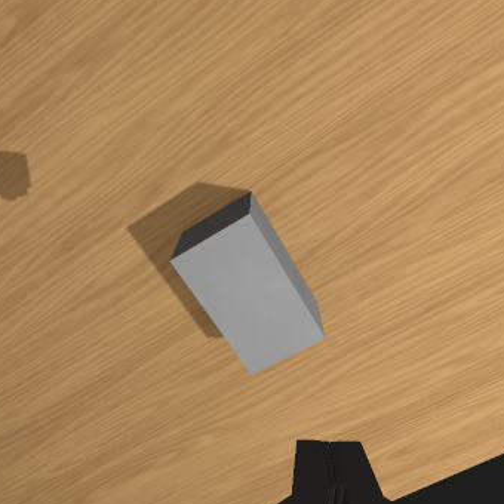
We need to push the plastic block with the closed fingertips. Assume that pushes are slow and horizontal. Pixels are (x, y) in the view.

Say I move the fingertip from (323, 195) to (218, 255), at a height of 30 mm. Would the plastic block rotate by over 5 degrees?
Yes.
